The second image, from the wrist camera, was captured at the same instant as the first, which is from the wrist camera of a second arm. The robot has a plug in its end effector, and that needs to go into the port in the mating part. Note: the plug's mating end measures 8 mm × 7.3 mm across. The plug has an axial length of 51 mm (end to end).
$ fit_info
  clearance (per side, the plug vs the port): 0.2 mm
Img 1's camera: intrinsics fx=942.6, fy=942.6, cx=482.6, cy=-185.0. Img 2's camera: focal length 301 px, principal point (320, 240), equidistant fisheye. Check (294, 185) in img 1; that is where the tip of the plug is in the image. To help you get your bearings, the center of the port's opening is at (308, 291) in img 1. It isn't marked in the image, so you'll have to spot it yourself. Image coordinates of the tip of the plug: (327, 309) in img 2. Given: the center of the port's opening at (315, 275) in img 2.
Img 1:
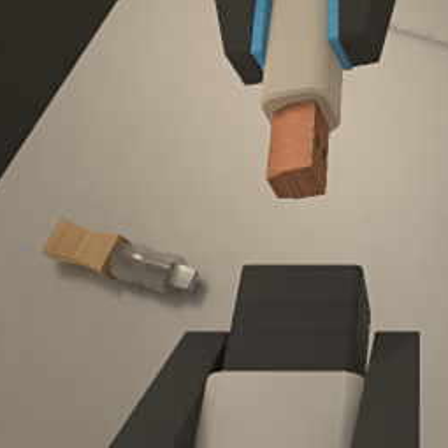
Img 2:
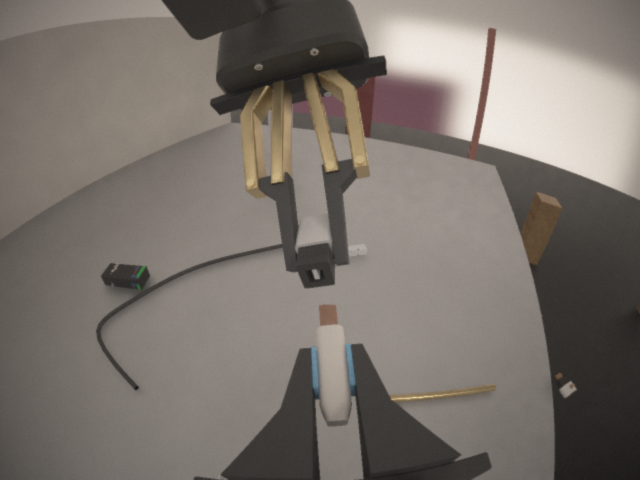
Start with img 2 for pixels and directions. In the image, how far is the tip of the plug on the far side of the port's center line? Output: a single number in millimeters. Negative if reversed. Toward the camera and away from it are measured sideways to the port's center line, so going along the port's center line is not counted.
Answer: 3
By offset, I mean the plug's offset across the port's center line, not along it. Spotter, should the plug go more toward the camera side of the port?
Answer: Yes
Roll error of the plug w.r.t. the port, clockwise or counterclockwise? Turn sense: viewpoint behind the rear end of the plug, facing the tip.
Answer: Clockwise
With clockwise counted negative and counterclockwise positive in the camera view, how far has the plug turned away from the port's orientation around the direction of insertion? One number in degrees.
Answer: -10°
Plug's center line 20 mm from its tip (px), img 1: (304, 74)
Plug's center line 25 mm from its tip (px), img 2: (332, 360)
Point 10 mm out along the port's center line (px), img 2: (314, 291)
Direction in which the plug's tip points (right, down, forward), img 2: [-0.05, -0.64, 0.76]
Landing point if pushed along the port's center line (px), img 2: (328, 280)
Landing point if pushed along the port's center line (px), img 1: (275, 306)
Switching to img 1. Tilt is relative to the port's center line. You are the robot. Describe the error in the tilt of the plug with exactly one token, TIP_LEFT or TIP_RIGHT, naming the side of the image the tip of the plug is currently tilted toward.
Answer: TIP_RIGHT
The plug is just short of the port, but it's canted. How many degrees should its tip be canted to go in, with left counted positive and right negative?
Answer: +4°
